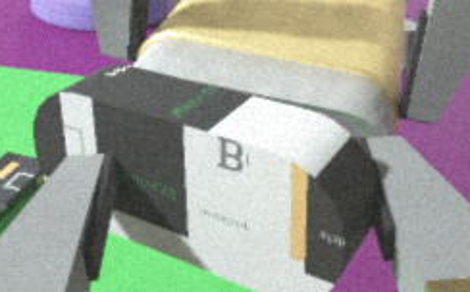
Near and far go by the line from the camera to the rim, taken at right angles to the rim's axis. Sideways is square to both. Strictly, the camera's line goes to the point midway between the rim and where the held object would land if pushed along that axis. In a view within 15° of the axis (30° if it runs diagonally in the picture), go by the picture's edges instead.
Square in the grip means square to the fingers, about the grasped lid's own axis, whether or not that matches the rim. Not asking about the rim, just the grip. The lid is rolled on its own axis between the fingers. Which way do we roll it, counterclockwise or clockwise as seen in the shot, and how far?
Counterclockwise, 2.0°
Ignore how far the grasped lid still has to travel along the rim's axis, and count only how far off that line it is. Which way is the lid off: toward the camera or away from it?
Toward the camera, 1.7 mm.
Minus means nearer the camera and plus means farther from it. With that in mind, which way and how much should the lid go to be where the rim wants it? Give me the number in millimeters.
+1.7 mm
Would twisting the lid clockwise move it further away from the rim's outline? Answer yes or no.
No
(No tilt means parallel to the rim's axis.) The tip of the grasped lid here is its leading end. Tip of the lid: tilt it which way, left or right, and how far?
16.7° to the left
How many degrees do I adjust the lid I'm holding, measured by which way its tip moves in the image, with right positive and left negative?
-16.7°
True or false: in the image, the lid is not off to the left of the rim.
False
